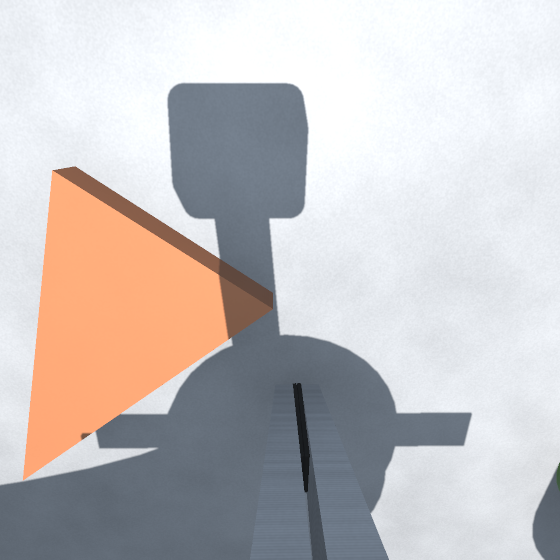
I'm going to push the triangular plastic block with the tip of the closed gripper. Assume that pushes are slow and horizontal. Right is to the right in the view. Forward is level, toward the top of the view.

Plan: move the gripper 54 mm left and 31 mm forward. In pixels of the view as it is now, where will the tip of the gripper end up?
[137, 324]

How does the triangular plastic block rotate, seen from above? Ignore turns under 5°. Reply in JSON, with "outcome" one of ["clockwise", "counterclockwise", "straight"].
{"outcome": "counterclockwise"}
